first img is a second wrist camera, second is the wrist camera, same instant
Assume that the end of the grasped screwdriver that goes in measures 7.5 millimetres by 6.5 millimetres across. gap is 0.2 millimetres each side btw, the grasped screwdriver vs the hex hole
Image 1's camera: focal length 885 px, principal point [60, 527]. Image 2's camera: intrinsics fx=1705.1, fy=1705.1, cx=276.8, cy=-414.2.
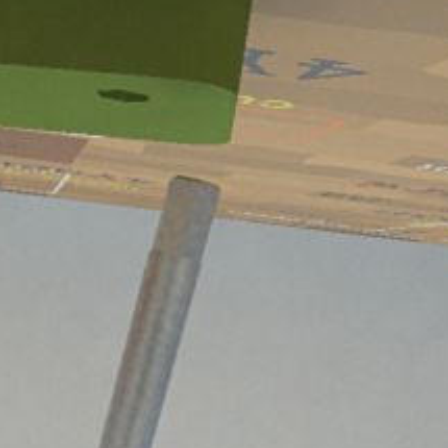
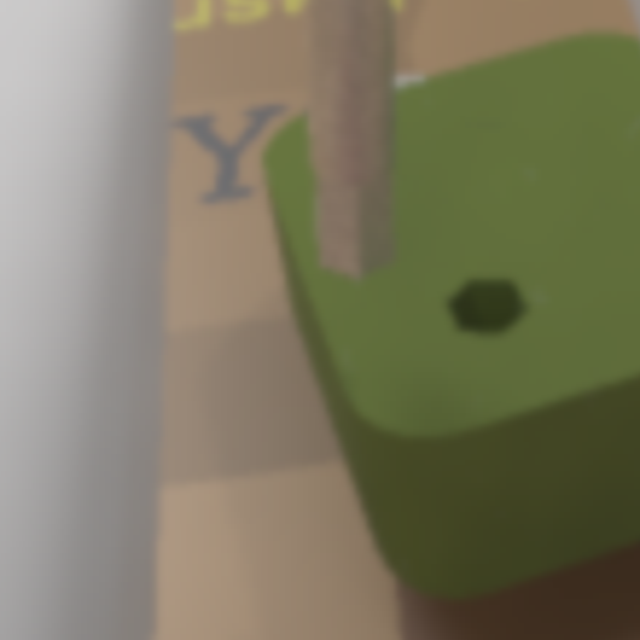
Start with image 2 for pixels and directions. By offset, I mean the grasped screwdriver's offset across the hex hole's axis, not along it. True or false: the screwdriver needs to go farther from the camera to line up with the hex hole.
True

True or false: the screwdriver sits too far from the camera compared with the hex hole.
False

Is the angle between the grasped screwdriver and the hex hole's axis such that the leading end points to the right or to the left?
Left

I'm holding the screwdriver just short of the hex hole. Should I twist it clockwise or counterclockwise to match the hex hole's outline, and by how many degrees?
Counterclockwise, 11.3 degrees.

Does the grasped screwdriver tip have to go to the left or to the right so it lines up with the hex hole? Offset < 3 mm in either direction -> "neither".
Right

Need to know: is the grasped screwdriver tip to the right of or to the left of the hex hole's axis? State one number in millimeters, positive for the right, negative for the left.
-11
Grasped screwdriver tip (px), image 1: [195, 181]
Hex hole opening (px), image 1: [123, 96]
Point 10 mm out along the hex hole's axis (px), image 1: [114, 175]
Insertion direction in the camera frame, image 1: [0.11, -0.96, -0.27]
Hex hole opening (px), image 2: [486, 305]
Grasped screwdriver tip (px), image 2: [356, 253]
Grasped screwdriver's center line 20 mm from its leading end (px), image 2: [351, 59]
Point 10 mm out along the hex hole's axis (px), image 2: [473, 217]
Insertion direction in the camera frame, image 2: [0.16, 0.93, 0.32]
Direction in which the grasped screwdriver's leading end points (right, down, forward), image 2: [0.03, 0.95, 0.30]
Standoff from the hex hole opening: 10 mm
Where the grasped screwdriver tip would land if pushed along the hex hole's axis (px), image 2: [371, 339]
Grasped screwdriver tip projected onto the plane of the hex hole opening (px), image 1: [206, 104]
